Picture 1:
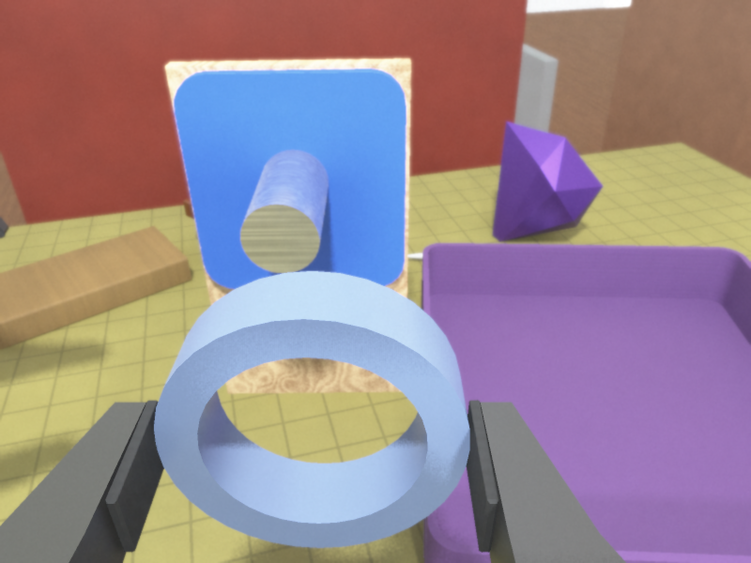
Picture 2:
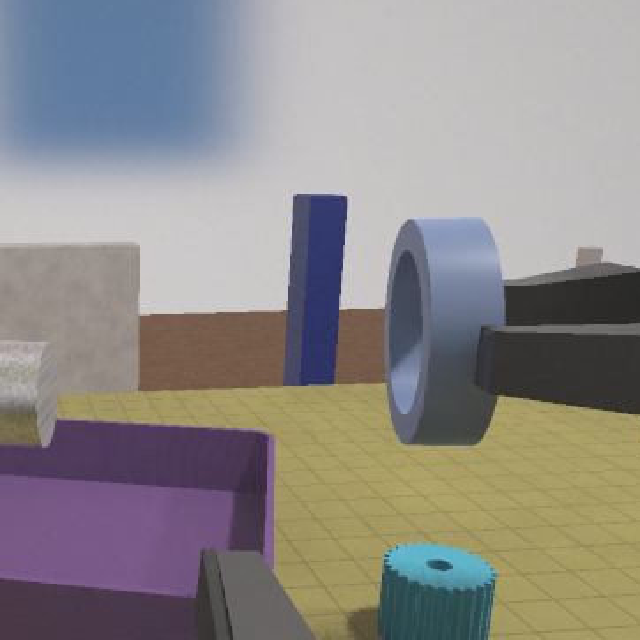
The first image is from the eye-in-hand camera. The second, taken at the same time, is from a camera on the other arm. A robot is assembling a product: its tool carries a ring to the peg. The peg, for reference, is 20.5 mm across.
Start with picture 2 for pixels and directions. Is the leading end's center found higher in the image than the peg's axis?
yes
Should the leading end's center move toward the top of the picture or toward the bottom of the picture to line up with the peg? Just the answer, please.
down
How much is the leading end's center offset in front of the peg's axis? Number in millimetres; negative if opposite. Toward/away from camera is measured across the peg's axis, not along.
-13
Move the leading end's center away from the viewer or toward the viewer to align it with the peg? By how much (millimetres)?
13 mm toward
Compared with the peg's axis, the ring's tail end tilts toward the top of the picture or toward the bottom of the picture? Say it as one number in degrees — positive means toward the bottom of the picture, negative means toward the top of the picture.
-2
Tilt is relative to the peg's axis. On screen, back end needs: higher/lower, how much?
Lower, 2°
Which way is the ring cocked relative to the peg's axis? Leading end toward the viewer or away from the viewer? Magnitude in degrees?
1° away
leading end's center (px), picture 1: (319, 391)
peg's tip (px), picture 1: (279, 239)
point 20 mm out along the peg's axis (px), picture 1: (268, 282)
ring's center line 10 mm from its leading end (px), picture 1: (314, 437)
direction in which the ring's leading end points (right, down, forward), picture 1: [0.00, -0.52, 0.86]
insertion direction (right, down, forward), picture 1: [0.00, -0.55, 0.84]
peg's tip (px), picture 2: (47, 394)
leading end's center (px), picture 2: (404, 332)
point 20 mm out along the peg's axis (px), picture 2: (150, 398)
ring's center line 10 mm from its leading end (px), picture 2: (457, 332)
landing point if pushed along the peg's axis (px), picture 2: (62, 324)
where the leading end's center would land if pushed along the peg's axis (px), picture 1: (340, 201)
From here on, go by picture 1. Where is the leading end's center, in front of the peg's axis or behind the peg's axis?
in front
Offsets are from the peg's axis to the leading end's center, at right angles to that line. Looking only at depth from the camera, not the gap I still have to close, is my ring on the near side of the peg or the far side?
It's on the near side.
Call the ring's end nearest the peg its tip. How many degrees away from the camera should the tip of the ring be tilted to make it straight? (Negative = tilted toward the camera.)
-2°
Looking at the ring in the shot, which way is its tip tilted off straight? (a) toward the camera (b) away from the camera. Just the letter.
b
